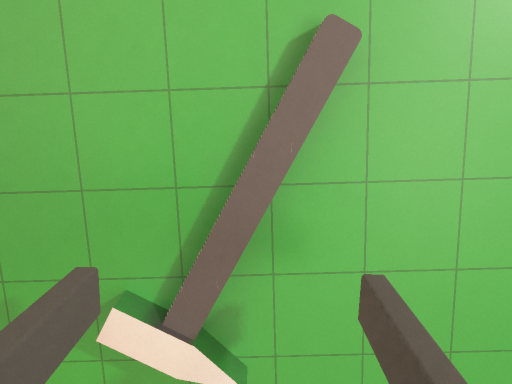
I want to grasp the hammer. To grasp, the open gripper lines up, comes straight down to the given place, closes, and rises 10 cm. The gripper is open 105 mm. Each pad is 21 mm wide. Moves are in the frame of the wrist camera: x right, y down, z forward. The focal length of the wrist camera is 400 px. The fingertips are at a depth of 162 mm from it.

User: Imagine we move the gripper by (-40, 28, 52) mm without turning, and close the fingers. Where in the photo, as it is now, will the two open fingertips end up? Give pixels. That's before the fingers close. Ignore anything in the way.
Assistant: (63, 319) and (259, 324)

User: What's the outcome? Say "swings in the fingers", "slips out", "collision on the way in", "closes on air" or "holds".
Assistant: holds

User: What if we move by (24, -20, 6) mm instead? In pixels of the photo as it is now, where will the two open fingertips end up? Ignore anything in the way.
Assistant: (163, 240) and (412, 246)

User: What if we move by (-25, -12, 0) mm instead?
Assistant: (39, 261) and (297, 267)

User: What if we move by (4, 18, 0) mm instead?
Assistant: (111, 334) and (369, 340)

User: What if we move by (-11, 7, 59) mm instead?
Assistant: (121, 276) and (311, 281)

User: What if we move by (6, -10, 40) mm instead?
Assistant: (143, 251) and (350, 256)

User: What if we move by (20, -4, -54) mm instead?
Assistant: (98, 323) and (486, 333)
